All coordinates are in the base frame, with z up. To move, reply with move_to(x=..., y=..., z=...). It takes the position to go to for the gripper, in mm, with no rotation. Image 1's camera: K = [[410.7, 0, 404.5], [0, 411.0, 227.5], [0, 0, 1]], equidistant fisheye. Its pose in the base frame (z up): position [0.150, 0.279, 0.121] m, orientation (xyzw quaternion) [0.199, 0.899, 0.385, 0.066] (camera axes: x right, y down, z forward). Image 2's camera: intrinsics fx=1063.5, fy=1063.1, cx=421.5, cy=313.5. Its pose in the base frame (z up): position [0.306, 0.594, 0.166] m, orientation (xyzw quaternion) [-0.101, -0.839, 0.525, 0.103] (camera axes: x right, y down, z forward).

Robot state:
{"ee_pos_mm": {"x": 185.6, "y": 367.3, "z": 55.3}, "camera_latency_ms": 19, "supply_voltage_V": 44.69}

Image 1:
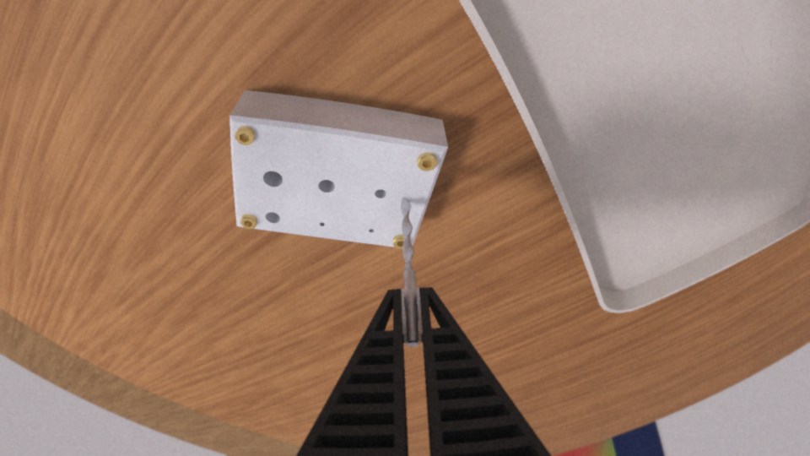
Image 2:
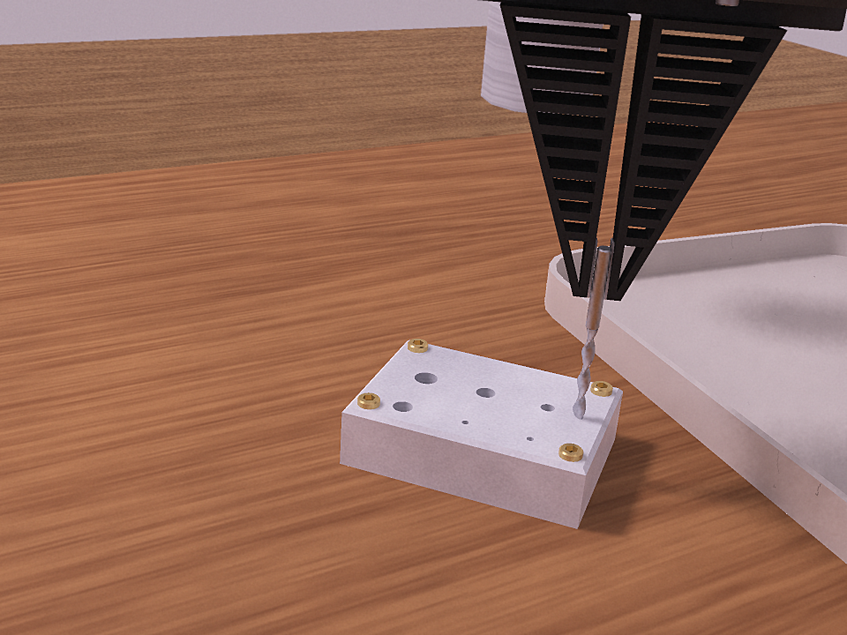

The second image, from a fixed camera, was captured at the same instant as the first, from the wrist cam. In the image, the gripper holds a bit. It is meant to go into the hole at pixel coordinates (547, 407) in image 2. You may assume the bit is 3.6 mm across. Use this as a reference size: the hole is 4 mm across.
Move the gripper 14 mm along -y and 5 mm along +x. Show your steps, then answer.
Now at {"x": 185.6, "y": 367.3, "z": 55.3}
Move by {"x": 5.0, "y": -14.0, "z": 0.0}
x: 185.6 + 5.0 = 190.6
y: 367.3 - 14.0 = 353.3
z: 55.3 + 0.0 = 55.3
=> move_to(x=190.6, y=353.3, z=55.3)
